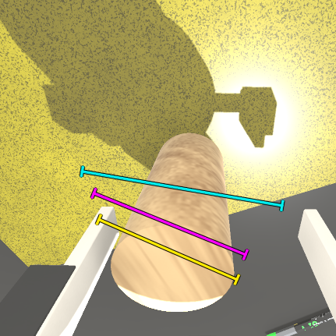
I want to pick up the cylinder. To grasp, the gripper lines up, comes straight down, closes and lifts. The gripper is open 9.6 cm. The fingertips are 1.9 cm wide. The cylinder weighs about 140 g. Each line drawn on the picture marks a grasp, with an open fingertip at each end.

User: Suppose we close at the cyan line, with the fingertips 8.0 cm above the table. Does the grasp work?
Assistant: No
